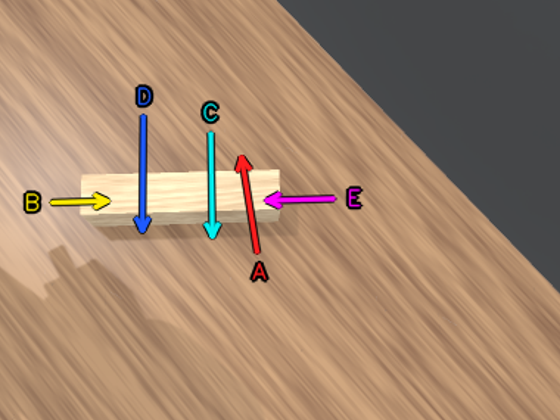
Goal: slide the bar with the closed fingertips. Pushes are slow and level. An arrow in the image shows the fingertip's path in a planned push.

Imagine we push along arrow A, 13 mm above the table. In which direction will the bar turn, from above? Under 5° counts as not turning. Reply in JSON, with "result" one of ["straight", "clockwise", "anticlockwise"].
{"result": "anticlockwise"}
